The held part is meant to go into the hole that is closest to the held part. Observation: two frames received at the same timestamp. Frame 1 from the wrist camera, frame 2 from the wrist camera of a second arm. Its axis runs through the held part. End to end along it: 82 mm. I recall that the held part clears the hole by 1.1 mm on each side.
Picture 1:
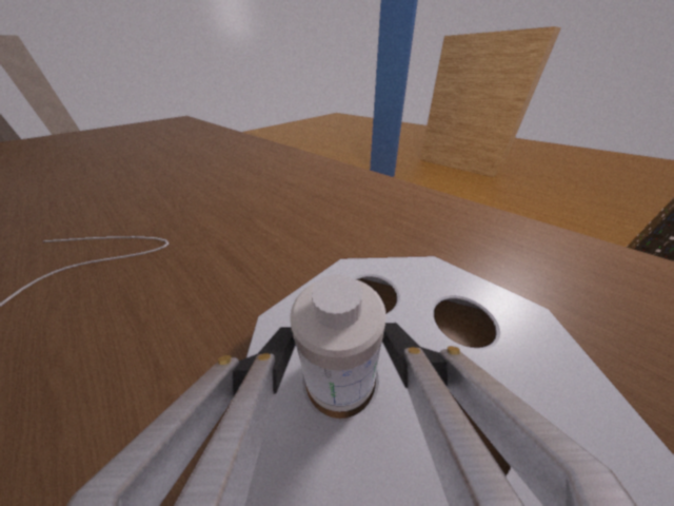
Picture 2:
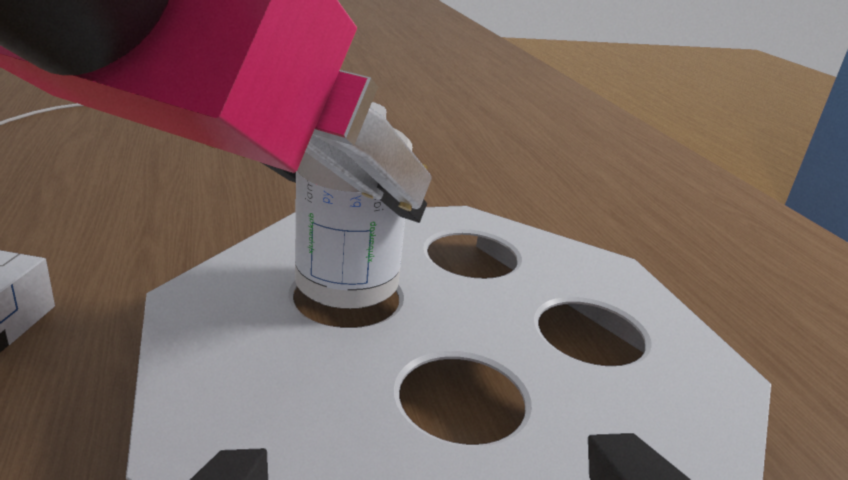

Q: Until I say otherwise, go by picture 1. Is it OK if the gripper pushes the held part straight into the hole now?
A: Yes. It's lined up and straight, so slide it straight in.
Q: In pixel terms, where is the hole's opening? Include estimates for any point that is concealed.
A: (340, 376)
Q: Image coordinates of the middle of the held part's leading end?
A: (340, 372)
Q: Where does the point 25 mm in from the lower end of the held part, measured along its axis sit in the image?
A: (339, 354)
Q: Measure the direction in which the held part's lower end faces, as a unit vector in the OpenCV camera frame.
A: [0.03, 0.77, 0.64]
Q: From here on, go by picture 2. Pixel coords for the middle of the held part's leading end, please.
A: (347, 281)
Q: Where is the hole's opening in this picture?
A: (346, 294)
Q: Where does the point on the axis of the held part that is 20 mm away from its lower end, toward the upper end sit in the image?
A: (349, 243)
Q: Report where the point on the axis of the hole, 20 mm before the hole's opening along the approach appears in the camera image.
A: (349, 256)
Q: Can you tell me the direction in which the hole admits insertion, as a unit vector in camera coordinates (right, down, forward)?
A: [-0.10, 0.88, 0.47]
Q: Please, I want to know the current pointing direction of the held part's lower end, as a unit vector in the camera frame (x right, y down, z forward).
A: [-0.10, 0.88, 0.47]
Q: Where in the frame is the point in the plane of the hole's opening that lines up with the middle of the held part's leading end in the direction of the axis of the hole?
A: (346, 294)
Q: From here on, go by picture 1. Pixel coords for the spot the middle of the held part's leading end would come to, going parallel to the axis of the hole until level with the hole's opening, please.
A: (340, 376)
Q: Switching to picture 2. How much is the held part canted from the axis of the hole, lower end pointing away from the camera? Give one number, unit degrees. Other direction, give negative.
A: 0
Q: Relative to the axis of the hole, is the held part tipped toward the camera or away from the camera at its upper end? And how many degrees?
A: 0°
